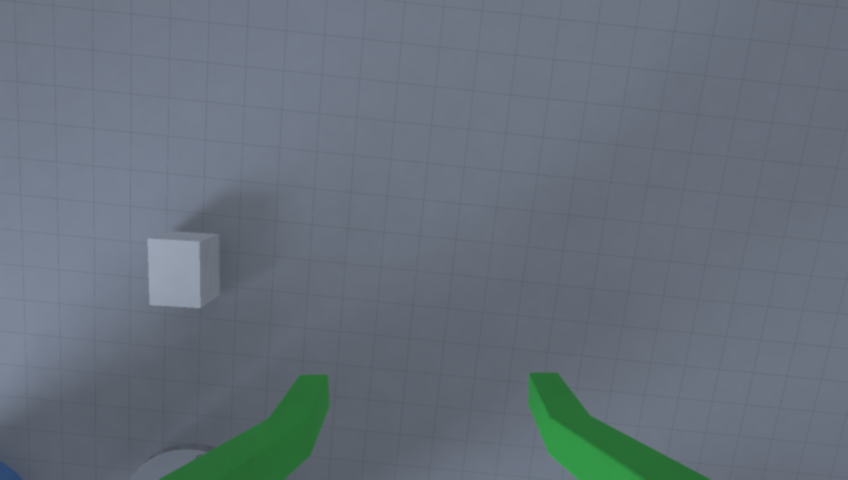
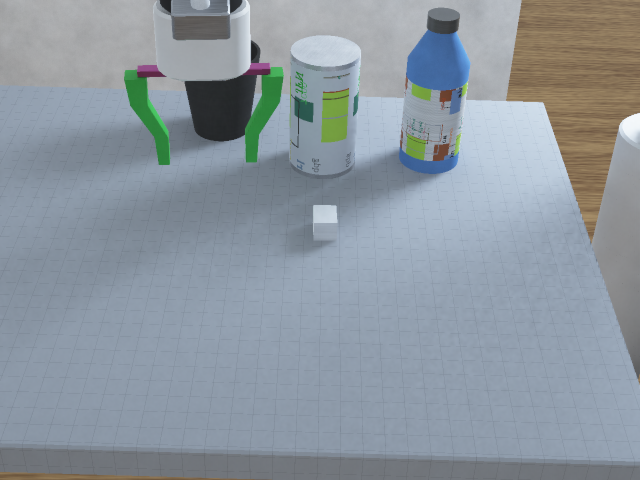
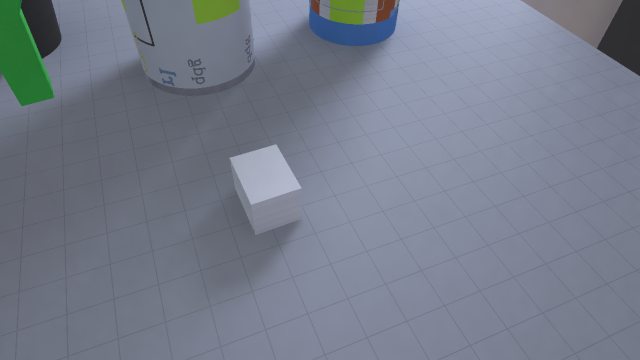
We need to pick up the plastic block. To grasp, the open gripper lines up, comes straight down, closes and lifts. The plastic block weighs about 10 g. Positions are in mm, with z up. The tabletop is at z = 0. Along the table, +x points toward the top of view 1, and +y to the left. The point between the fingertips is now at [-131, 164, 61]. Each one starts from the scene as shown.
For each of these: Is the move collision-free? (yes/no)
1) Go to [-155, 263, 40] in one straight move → yes
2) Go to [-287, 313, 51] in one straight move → no
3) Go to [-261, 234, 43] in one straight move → no
